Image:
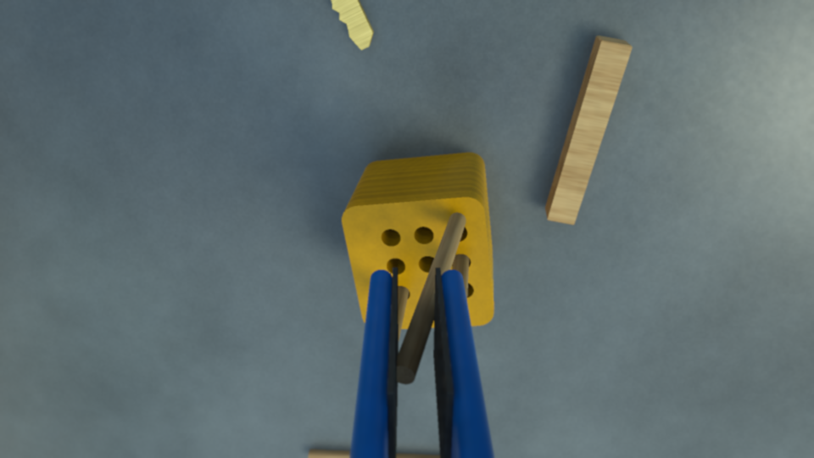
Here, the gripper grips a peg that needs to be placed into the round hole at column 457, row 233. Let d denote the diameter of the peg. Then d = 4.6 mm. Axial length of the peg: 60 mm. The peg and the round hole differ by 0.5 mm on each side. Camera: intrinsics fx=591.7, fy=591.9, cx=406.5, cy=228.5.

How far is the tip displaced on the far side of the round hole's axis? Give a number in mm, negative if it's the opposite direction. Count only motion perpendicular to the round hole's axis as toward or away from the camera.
-4
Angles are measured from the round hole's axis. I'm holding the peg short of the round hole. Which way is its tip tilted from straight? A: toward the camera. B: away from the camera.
A
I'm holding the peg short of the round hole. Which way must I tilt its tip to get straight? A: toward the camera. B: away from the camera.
B
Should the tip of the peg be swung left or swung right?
It should be swung left.
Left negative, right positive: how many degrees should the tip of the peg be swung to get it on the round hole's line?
-7°
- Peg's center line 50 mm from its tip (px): (415, 341)
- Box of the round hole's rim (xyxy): [447, 224, 467, 241]
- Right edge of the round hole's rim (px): (467, 234)
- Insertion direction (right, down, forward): [0.12, -0.46, 0.88]
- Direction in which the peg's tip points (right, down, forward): [0.24, -0.50, 0.83]
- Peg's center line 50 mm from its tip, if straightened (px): (446, 333)
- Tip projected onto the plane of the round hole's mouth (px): (457, 219)
